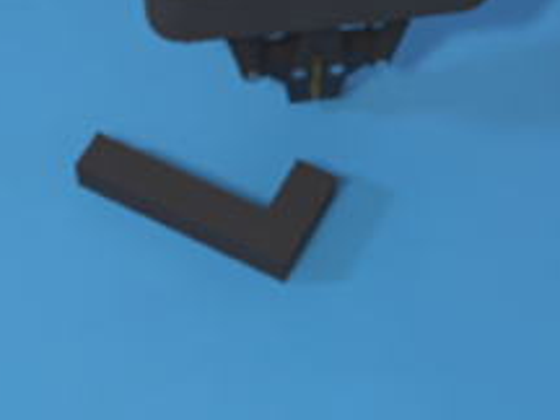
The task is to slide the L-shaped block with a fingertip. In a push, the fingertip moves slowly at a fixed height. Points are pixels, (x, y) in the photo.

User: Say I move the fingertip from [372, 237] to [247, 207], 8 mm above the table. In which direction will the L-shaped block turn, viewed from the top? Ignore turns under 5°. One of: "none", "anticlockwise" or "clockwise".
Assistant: none
